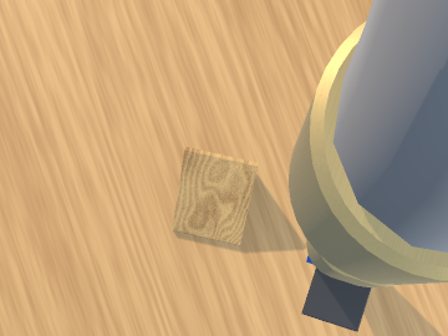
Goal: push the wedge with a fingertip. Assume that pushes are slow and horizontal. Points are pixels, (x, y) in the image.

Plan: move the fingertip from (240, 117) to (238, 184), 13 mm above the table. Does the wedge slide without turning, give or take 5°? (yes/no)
no
